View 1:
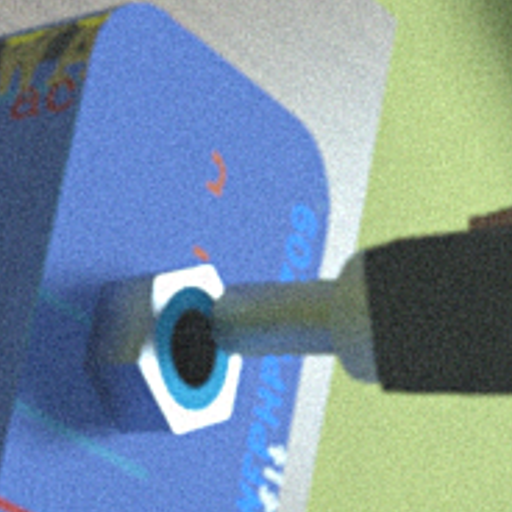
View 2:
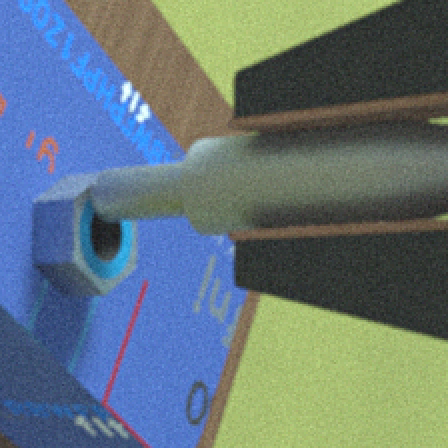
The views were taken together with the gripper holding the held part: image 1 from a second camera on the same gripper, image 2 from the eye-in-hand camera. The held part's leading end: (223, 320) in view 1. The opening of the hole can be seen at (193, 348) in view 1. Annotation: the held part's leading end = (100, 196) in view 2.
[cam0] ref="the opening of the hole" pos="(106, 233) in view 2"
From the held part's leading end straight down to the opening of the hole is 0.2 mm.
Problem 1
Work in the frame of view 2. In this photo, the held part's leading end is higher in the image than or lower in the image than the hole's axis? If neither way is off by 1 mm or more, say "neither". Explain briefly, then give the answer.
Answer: Tip at (100, 196), hole at (106, 233)
Gap along the axis ≈ 0.2 mm
Pushed straight in, it lands at (98, 196)
Its miss has a component of 37.6 px up in the image
Scale that way ≈ 9.57 px/mm
Offset = 37.6 / 9.57 = 3.9 mm
Answer: higher
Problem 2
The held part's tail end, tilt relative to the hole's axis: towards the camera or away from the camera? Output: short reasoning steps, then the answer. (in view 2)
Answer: If it were straight, the held part would be seen about 57° from end-on
It's seen about 60° from end-on
Its tail end leans 60 - 57 = 3° away from the camera, so its tip points towards the camera
Answer: away
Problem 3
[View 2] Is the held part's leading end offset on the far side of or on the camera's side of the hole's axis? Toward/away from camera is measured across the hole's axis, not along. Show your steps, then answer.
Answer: View 2: tip at (100, 196), hole at (106, 233)
View 1: tip at (223, 320), hole at (193, 348)
Let g be the gap along the axis, d the offset away from view 2's camera, and s the offset downward in view 2
s ≈ -3.9 mm
In view 2 it looks -0.4 mm out along the axis: 0.84 g + 0.54 d + 0.01 s = -0.4
In view 1 it looks -1.9 mm across the axis (down is positive): 0.97 d + 0.23 s = -1.9
Solving: g = 0.2 mm, d = -1.0 mm
Answer: camera's side
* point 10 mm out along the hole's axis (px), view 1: (322, 339)
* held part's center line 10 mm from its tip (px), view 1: (352, 316)
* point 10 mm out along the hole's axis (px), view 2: (198, 228)
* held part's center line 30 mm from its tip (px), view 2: (425, 170)
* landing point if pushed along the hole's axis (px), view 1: (220, 321)
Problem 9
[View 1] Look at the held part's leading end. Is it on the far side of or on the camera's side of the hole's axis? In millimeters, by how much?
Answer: far side, 3.6 mm
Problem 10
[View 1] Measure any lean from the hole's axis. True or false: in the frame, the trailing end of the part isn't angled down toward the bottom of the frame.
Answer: False
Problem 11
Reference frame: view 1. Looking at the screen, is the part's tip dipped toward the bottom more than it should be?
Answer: No
